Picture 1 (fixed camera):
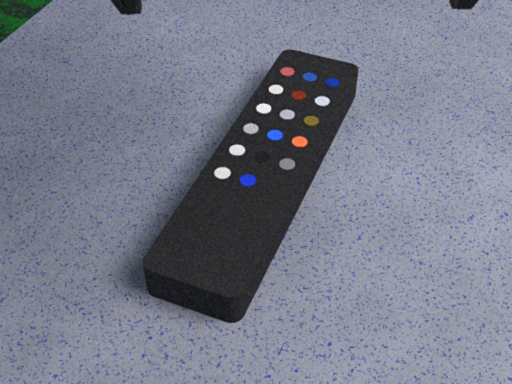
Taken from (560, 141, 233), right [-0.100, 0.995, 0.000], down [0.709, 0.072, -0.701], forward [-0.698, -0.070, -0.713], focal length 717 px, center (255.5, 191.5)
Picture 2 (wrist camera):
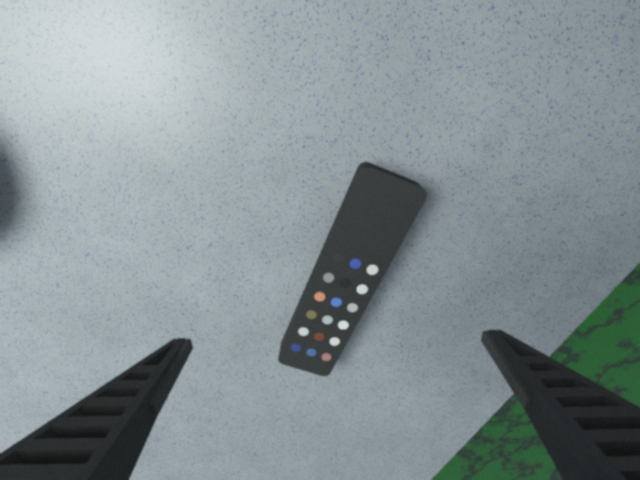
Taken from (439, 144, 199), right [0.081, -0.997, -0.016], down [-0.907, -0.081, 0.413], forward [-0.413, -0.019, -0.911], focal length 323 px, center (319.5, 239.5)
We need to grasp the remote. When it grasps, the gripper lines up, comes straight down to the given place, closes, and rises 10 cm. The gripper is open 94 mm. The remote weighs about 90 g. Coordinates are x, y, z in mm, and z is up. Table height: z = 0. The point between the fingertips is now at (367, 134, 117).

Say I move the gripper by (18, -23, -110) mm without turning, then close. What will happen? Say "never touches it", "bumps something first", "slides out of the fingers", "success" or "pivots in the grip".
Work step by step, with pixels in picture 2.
Open fingertips: (293, 197) and (447, 191)
Their height above the table: 7 mm
Way in: clear.
The fingers overlap it by 10 mm from their tips.
Width at the pads: 46 mm
Once gripped, the pads press on it about 15° from head-on.
Weight: about 90 g
Center of mass: (342, 281), 68 mm horizontally from the middle of where it's gripped
The pads can hold that.
Answer: success

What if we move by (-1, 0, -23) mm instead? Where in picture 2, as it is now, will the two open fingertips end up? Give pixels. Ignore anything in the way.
(214, 302) and (453, 295)

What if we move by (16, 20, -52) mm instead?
(189, 232) and (396, 224)

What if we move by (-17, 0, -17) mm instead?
(212, 344) and (449, 338)

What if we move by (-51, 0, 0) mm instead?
(203, 443) and (443, 439)

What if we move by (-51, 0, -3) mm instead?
(205, 435) and (440, 431)

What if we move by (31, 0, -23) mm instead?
(208, 229) and (476, 219)

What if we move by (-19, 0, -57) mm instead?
(237, 293) and (420, 287)
